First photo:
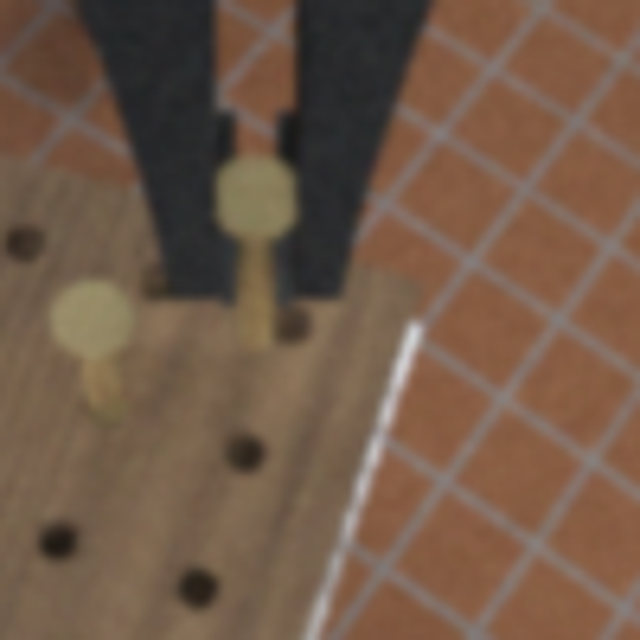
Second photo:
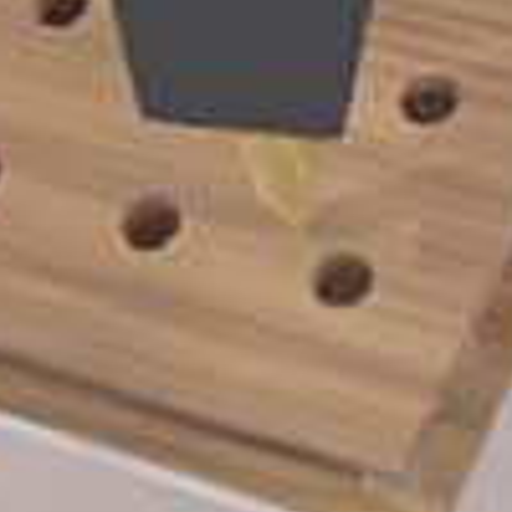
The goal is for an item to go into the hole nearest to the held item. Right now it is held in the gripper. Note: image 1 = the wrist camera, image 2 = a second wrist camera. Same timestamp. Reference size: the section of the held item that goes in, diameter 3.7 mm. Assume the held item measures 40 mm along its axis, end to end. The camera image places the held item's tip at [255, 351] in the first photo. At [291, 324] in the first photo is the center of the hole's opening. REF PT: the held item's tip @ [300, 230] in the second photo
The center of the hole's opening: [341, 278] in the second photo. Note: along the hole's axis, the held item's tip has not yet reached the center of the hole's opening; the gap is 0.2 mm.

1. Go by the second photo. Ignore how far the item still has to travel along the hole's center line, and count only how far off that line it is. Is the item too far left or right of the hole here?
left
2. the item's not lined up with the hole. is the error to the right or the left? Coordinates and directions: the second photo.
to the left
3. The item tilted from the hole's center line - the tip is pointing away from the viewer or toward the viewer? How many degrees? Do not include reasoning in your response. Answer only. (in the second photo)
2.1 degrees toward
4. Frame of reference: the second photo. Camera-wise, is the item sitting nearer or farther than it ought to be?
farther
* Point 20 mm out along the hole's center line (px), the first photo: [302, 252]
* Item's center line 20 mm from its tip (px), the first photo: [255, 282]
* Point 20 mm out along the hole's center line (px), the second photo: [285, 125]
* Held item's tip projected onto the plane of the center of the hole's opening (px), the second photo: [301, 231]
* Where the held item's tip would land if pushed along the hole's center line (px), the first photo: [255, 352]
